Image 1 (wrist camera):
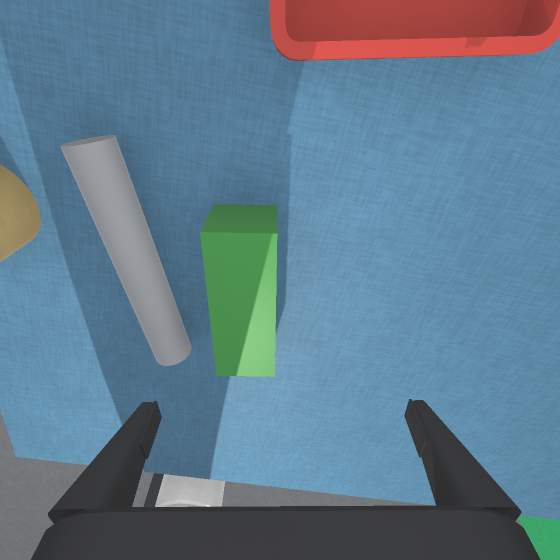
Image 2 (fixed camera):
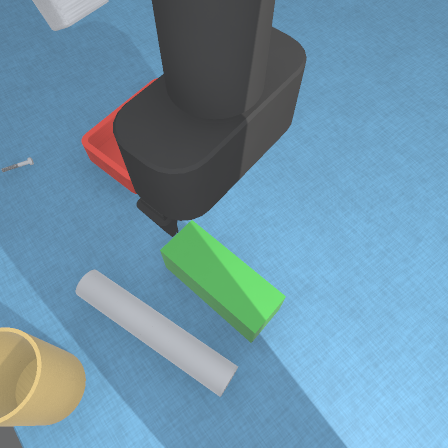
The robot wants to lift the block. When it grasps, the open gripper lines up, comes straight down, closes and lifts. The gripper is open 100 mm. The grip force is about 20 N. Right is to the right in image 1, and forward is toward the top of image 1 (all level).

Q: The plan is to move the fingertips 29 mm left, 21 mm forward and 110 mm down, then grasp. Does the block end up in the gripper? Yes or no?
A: Yes
